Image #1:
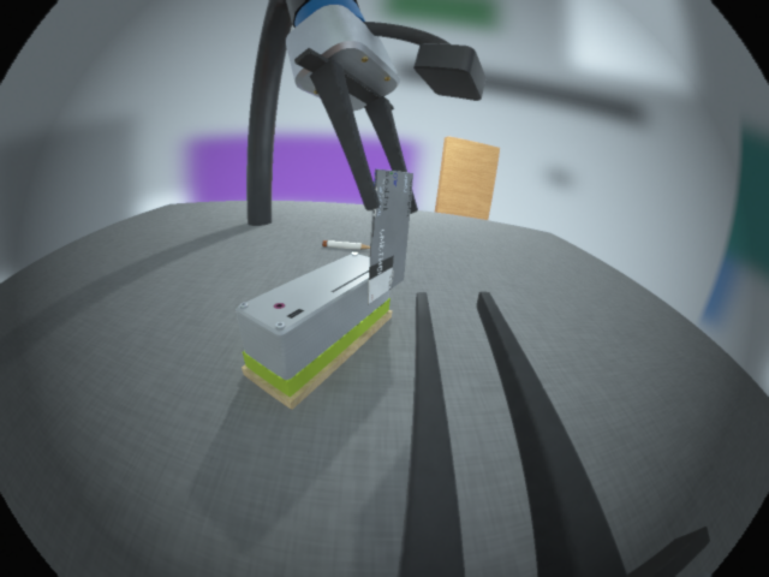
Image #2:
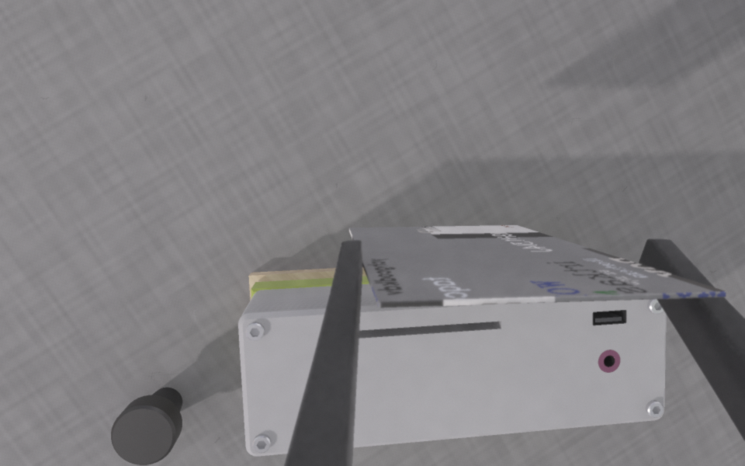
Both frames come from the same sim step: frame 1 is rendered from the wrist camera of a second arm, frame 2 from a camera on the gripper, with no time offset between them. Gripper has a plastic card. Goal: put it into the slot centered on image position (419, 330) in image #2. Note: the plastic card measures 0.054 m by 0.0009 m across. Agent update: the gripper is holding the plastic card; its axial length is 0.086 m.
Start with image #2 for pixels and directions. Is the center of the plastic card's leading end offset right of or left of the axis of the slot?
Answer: right
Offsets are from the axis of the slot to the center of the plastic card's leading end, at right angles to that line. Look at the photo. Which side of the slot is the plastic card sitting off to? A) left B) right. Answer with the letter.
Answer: B
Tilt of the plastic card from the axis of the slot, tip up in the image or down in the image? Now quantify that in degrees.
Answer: up, 3°
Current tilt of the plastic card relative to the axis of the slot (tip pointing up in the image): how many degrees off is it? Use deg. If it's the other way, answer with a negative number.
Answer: 3
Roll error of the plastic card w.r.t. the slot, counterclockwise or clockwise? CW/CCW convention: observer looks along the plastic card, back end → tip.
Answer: clockwise
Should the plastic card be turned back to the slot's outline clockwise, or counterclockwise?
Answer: counterclockwise
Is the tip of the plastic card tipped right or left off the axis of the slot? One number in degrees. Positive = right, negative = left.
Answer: 1
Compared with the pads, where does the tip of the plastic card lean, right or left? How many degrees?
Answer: left, 7°
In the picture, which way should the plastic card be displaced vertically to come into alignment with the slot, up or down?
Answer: Down
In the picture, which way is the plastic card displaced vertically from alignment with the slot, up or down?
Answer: Up
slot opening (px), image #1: [353, 279]
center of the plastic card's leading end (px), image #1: [387, 291]
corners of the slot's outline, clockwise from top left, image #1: [330, 291], [369, 269], [371, 270], [333, 292]
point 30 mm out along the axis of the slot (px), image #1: [355, 244]
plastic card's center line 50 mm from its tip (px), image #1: [392, 223]
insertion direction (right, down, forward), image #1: [-0.10, 0.90, 0.43]
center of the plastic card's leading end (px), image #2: [433, 227]
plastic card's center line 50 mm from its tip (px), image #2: [483, 256]
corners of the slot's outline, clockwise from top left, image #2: [334, 332], [501, 321], [501, 328], [334, 340]
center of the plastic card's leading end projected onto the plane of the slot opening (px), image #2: [432, 227]
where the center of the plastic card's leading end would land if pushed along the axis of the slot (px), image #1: [387, 294]
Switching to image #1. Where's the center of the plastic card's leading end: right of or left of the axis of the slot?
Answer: right
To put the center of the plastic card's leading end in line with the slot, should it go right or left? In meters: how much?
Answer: left, 0.027 m
